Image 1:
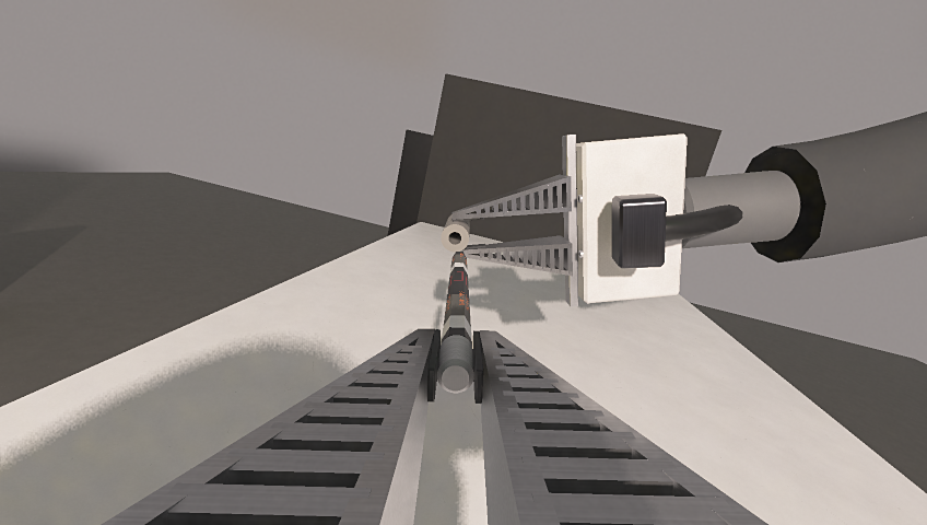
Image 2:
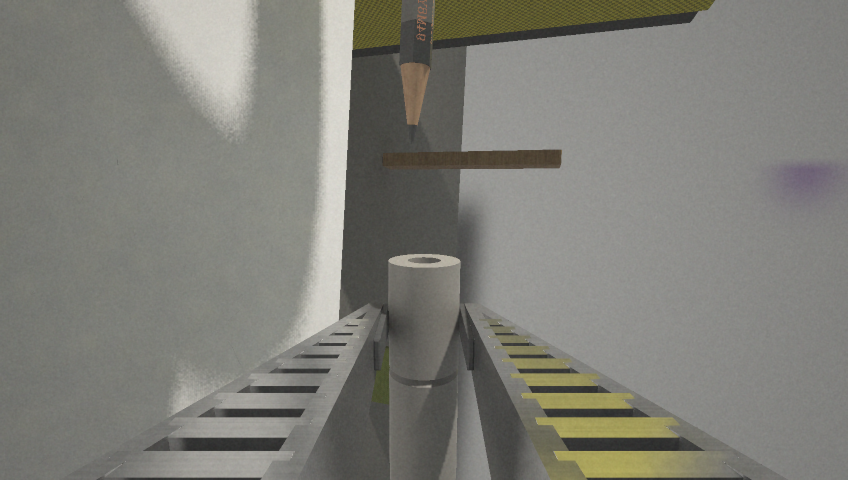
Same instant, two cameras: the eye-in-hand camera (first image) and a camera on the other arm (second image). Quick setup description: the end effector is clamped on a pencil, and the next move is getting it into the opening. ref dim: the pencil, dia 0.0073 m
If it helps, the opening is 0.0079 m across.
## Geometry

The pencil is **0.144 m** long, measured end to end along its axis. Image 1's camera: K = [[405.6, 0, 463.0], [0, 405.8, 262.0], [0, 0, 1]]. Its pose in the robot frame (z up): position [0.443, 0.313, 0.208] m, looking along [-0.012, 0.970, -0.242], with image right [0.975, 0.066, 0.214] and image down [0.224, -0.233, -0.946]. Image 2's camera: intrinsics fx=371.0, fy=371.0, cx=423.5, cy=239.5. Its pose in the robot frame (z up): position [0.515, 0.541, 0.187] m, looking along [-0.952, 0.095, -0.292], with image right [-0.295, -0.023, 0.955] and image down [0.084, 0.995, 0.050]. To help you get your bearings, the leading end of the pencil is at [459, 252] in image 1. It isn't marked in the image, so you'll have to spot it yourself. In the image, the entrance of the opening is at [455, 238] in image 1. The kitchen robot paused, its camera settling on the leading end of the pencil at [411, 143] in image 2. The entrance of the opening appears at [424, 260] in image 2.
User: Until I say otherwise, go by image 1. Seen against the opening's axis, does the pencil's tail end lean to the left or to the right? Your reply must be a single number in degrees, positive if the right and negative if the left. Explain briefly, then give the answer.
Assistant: Leading end at [459, 252]
50 mm back along its center line: [458, 272]
If it were straight, that would be at [455, 278]
The difference has a component of 3.3 px to the right
At about 2.36 px/mm, that's 3.3 / 2.36 = 1.4 mm
Its tail end leans asin(1.4 / 50) = 2° that way, so its leading end points to the left
Final answer: 2
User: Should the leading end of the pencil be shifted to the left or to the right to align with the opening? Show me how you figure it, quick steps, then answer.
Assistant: Leading end at [459, 252], opening at [455, 238]
Gap along the axis ≈ 26.7 mm
Pushed straight in, it lands at [461, 242]
Its miss has a component of 6.0 px to the right
Scale that way ≈ 1.65 px/mm
Offset = 6.0 / 1.65 = 3.6 mm
Final answer: left
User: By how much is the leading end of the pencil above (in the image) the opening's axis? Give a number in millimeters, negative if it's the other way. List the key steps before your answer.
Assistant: Leading end at [459, 252], opening at [455, 238]
Gap along the axis ≈ 26.7 mm
Pushed straight in, it lands at [461, 242]
Its miss has a component of 4.4 px toward the bottom of the picture
Scale that way ≈ 1.62 px/mm
Offset = 4.4 / 1.62 = 2.7 mm
Final answer: -2.7
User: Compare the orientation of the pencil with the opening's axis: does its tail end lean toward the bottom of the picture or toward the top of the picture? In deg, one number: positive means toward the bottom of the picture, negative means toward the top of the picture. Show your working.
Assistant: Leading end at [459, 252]
50 mm back along its center line: [458, 272]
If it were straight, that would be at [455, 278]
The difference has a component of 6.2 px toward the top of the picture
At about 2.27 px/mm, that's 6.2 / 2.27 = 2.7 mm
Its tail end leans asin(2.7 / 50) = 3° that way, so its leading end points toward the bottom of the picture
Final answer: -3
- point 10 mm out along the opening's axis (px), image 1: [454, 241]
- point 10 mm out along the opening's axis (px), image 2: [424, 218]
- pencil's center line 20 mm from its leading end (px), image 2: [416, 46]
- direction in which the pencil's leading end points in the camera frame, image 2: [-0.06, 0.98, 0.17]
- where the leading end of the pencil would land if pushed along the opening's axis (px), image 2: [411, 262]
